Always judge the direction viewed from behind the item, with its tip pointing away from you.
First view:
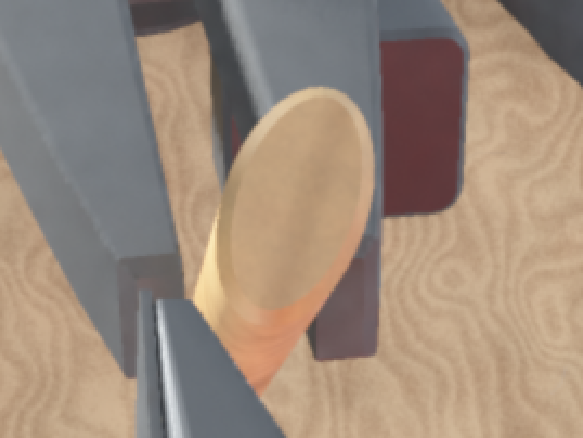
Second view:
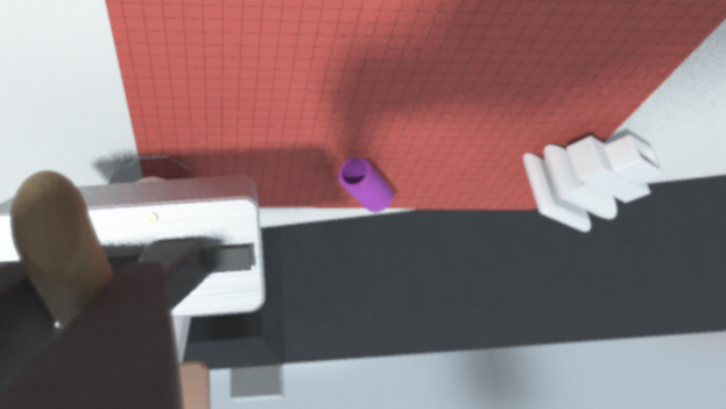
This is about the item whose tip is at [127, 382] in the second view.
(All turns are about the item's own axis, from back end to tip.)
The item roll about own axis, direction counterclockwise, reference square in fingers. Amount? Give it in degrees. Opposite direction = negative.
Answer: 25
